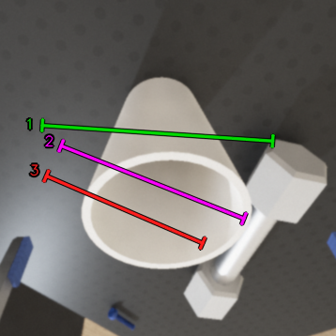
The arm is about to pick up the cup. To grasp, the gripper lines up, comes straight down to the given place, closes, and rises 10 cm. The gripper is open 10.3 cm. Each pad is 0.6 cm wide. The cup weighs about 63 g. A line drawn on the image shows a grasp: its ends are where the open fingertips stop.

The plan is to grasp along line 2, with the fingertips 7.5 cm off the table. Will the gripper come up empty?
No
